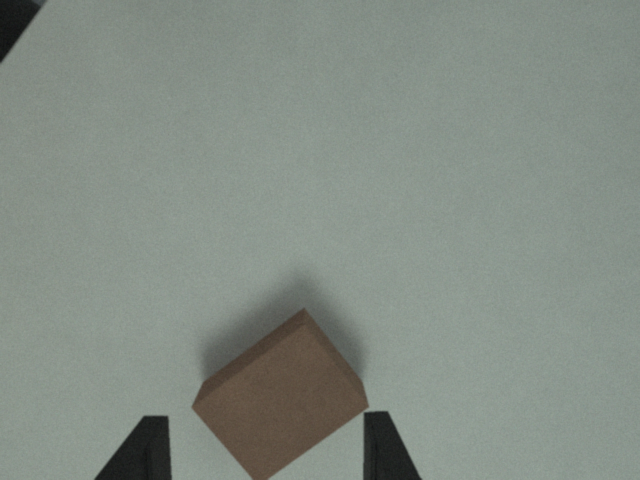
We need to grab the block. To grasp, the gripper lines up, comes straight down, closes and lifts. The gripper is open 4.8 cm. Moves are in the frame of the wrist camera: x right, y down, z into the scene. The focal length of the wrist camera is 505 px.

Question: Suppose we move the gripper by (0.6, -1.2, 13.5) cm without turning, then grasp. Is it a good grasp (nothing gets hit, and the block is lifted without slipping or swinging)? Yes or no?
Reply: No

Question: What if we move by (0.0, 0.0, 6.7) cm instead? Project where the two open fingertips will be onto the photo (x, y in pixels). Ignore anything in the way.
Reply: (222, 382) and (348, 380)

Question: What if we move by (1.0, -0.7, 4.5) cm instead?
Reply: (240, 380) and (381, 378)
